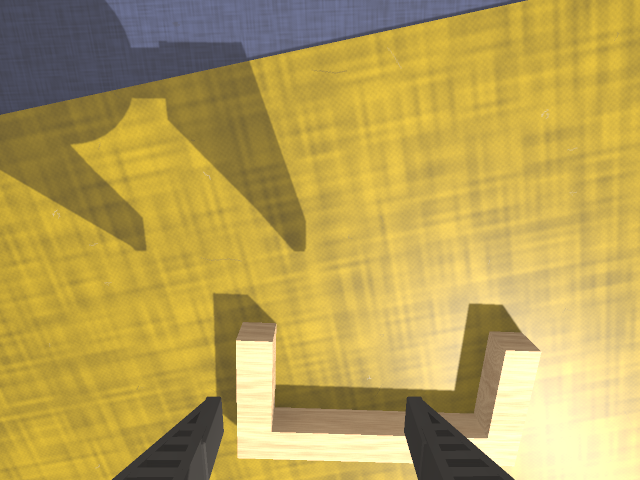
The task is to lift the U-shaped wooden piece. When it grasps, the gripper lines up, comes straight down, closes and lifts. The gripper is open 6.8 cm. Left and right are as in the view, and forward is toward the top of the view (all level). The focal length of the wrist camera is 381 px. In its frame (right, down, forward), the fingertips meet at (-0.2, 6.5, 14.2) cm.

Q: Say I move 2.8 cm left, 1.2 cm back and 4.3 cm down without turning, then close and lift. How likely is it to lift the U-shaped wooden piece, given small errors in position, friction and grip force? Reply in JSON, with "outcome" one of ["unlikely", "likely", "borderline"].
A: {"outcome": "likely"}

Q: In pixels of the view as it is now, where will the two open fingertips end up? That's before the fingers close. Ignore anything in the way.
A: (187, 371) and (326, 371)

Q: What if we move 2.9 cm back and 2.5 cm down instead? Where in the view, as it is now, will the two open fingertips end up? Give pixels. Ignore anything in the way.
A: (240, 429) and (388, 429)

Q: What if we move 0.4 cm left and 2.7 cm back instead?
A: (217, 471) and (390, 471)

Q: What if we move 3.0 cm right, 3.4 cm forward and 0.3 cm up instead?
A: (302, 337) and (500, 337)

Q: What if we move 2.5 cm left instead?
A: (154, 414) and (337, 414)
